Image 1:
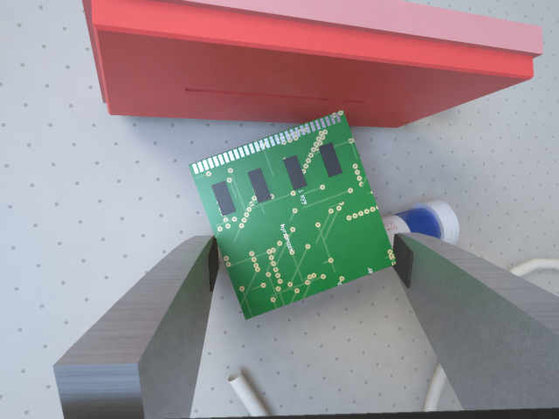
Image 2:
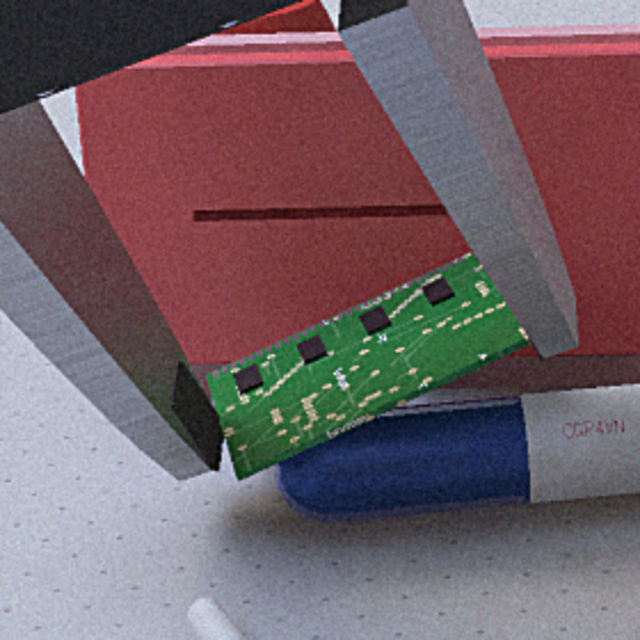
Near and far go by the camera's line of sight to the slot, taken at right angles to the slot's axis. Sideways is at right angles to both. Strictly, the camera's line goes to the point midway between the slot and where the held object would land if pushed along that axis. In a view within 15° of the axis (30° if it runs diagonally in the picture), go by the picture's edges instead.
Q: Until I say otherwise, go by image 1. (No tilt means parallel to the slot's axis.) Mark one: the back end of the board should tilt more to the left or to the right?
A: left
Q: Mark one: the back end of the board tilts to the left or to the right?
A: right
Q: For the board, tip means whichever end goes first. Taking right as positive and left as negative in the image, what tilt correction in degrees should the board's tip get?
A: 17°
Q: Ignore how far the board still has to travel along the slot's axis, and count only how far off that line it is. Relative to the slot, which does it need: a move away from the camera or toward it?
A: toward
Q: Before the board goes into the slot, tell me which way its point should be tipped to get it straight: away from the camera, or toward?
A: Away
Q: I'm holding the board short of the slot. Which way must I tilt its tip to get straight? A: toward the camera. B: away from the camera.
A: B
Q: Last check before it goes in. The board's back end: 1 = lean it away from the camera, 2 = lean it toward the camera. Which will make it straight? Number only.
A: 2
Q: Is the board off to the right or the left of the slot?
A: It's off to the left.
